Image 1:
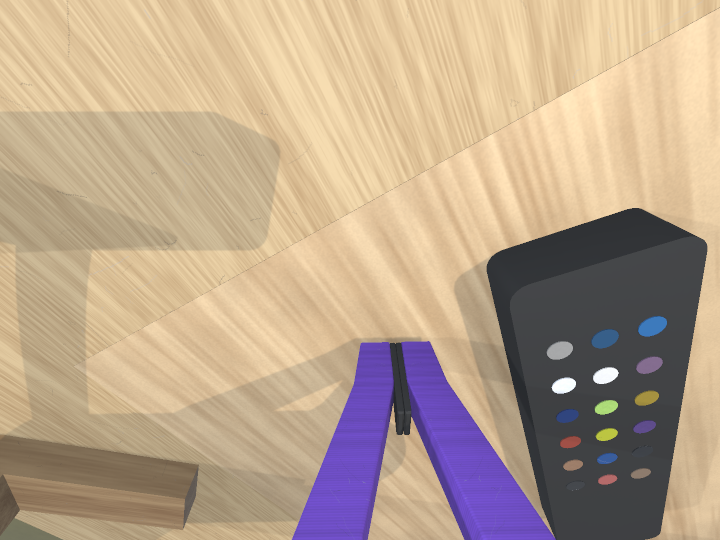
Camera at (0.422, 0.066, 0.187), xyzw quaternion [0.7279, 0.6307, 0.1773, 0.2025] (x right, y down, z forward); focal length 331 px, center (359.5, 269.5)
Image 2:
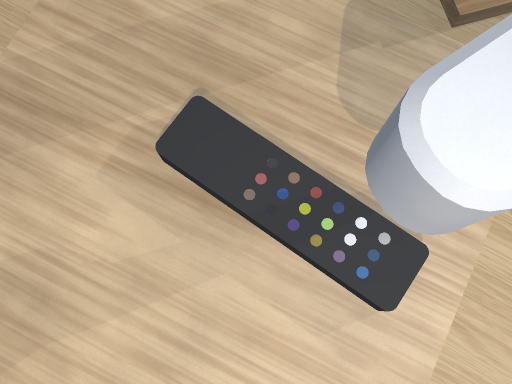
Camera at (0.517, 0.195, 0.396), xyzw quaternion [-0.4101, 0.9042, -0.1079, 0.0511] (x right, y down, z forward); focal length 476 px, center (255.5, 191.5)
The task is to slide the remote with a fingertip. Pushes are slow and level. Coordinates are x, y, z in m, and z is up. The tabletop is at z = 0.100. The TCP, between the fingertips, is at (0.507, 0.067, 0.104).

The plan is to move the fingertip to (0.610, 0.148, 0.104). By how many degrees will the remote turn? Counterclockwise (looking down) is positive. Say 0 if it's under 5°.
14

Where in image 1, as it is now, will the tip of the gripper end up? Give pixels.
(579, 487)

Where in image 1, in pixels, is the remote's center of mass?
(591, 429)
